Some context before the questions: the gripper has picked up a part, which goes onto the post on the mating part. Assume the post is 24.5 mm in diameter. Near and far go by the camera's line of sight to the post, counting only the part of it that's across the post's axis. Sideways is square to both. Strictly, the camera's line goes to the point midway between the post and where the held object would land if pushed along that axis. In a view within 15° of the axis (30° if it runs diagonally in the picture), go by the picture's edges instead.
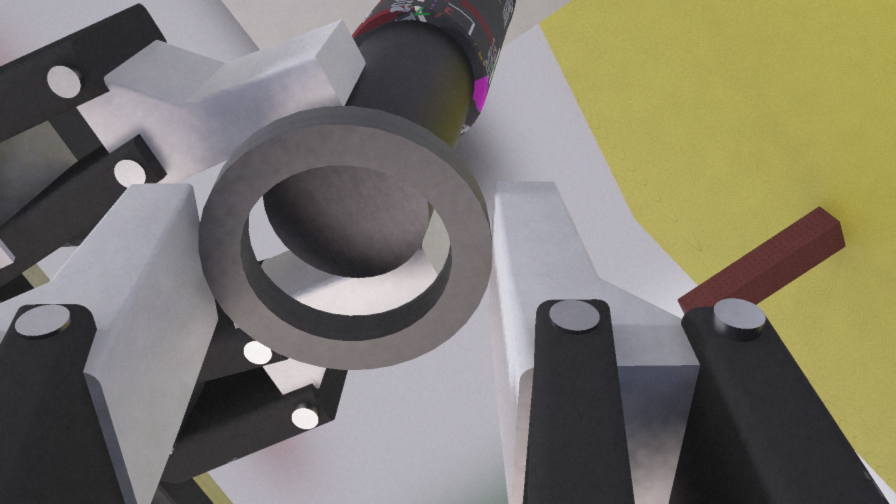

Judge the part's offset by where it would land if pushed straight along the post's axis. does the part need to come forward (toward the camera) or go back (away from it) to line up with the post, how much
back, 1.6 mm
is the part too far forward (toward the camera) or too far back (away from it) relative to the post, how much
too far forward, 1.6 mm
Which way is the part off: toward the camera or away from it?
Toward the camera, 1.6 mm.
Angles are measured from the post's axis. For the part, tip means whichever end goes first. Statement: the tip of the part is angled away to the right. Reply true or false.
false
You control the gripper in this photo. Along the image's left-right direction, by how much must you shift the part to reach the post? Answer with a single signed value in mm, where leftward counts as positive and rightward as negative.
+2.5 mm
